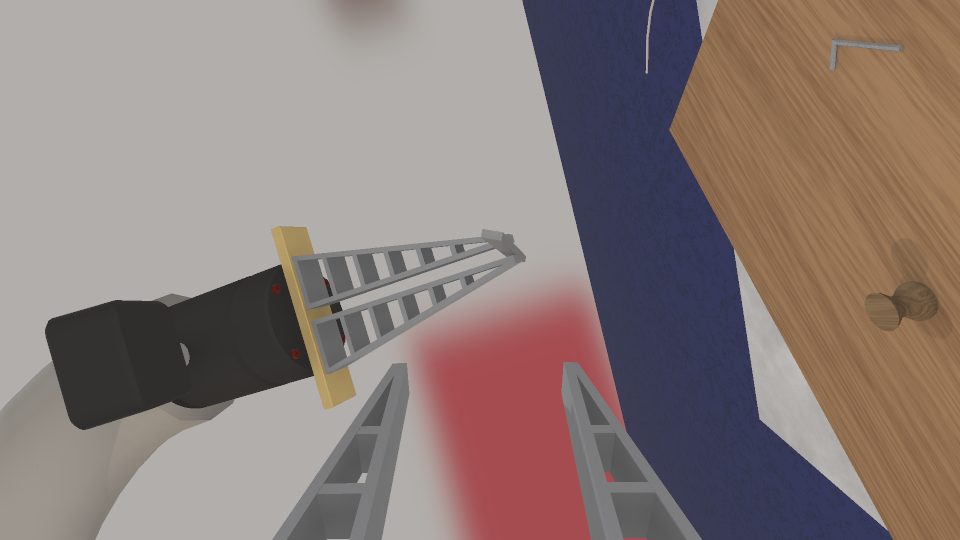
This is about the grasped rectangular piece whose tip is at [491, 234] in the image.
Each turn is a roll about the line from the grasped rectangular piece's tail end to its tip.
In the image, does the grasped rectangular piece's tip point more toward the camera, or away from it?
Toward
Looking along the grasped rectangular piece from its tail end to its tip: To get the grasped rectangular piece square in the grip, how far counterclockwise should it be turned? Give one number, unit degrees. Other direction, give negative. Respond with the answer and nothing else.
-28
